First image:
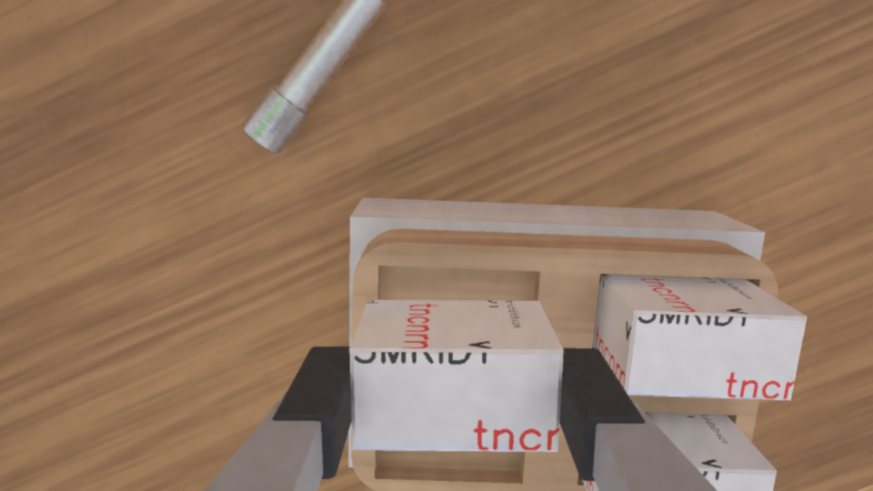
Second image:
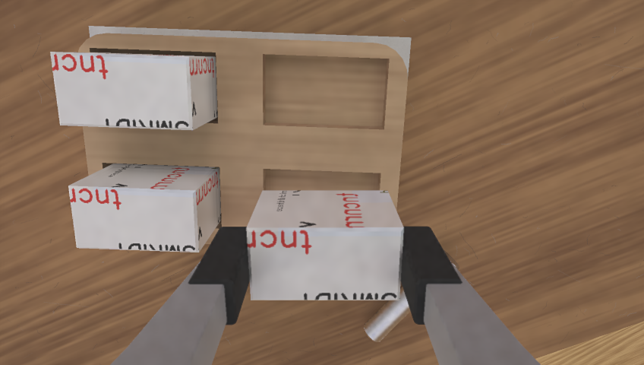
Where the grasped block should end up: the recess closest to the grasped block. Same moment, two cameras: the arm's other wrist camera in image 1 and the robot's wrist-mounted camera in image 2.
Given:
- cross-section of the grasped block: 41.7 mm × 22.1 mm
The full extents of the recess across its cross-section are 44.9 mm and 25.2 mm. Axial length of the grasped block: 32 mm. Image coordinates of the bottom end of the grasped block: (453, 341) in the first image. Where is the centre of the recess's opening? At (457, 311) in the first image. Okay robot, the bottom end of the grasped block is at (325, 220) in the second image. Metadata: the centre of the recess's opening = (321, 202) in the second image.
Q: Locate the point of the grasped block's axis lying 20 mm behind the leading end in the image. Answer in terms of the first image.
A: (454, 376)

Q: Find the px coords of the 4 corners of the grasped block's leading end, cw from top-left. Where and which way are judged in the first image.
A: (371, 302), (535, 303), (532, 380), (373, 379)

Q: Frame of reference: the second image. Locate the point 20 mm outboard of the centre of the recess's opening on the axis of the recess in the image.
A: (319, 221)

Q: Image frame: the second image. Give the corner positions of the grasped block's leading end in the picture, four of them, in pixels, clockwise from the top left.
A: (265, 192), (384, 191), (382, 247), (267, 247)

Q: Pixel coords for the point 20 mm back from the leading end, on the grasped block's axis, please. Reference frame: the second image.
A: (325, 246)

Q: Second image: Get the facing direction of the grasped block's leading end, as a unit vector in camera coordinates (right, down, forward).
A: [0.00, -0.30, 0.95]

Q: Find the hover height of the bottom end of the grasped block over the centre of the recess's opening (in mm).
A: 20 mm

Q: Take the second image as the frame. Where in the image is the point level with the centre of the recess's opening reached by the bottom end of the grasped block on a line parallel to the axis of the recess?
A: (325, 201)

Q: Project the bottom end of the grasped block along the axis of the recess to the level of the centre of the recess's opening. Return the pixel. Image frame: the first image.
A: (450, 313)

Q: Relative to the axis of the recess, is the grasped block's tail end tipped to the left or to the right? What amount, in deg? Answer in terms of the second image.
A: Right, 1°

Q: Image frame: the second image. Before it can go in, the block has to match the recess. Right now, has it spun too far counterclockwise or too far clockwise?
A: counterclockwise

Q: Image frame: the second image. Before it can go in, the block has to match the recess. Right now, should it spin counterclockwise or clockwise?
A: clockwise

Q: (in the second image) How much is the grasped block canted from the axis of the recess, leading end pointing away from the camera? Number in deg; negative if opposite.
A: -1

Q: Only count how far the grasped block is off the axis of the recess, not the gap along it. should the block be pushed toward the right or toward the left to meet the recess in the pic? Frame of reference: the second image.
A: toward the left

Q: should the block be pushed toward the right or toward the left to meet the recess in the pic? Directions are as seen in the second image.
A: toward the left

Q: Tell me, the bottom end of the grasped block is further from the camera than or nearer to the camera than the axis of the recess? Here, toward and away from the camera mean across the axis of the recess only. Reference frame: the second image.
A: Nearer

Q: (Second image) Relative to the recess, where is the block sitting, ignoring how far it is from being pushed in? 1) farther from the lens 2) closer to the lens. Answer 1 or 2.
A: 2

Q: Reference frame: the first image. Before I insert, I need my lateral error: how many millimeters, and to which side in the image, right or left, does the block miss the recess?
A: 2 mm, left
